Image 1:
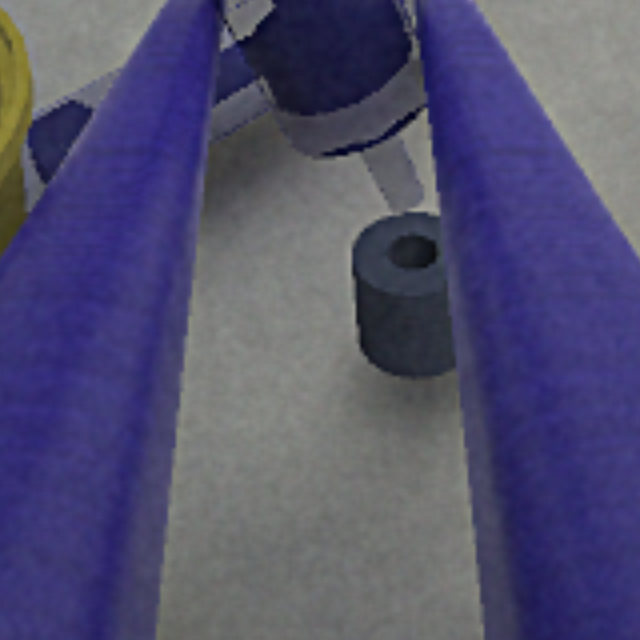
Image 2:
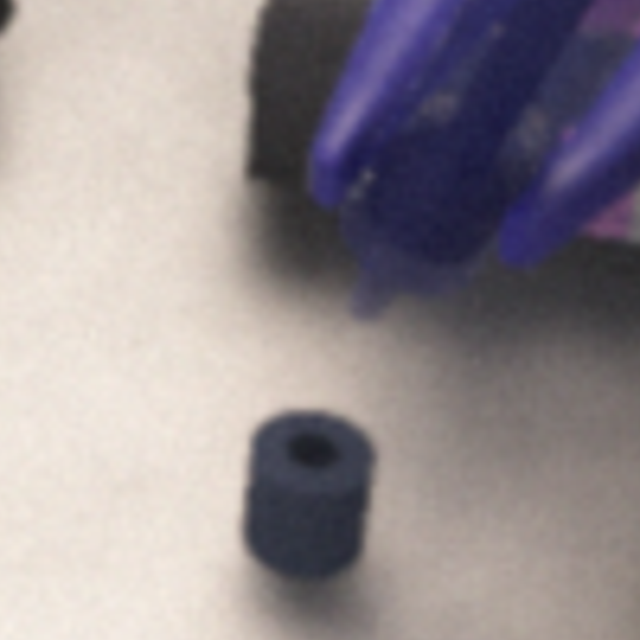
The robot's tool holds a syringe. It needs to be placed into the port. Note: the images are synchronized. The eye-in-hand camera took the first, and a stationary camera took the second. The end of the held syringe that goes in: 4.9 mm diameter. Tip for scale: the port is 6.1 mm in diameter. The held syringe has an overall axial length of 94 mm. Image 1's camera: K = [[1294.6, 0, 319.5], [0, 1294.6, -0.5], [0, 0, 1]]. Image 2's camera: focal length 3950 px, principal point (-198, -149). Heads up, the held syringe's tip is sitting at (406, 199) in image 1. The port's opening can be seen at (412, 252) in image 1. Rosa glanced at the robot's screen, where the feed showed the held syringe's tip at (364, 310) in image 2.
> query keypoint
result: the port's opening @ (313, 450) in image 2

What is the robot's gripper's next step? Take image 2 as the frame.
Swing the syringe's tail end 17° left and 8° away from the camera, pivoting on its bottom. Move the syringe 3.6 mm left and 7.8 mm towards the camera. Then guide it straight in.
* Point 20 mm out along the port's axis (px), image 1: (405, 110)
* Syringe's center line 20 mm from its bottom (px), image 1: (332, 47)
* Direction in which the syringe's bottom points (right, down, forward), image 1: [0.39, 0.81, 0.44]
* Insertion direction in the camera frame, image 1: [0.08, 0.86, 0.50]
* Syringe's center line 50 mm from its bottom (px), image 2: (546, 16)
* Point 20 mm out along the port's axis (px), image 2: (330, 313)
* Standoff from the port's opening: 14.8 mm
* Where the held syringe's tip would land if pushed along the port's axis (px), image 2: (350, 410)
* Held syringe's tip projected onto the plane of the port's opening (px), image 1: (412, 304)
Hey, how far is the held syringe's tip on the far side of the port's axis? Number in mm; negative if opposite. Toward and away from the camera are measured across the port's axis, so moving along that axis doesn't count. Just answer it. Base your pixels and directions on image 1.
-8.6
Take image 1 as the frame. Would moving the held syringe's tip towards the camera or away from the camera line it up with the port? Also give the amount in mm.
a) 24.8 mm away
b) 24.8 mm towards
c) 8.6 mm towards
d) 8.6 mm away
d
